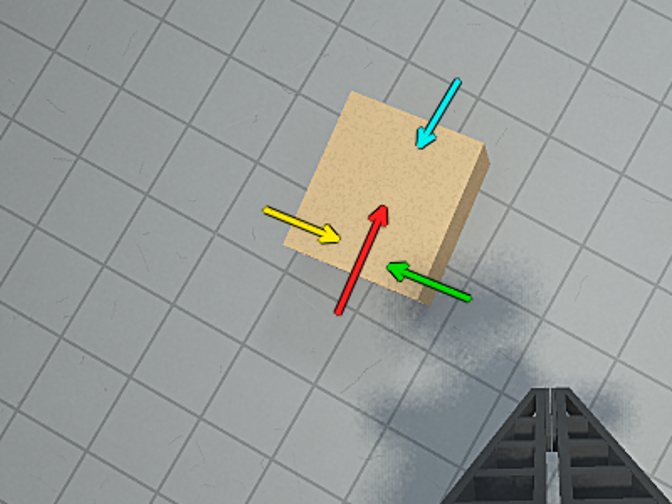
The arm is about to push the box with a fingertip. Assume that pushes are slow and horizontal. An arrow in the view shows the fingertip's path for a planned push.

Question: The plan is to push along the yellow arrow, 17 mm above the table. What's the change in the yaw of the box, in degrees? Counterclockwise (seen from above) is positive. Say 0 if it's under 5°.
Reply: 22
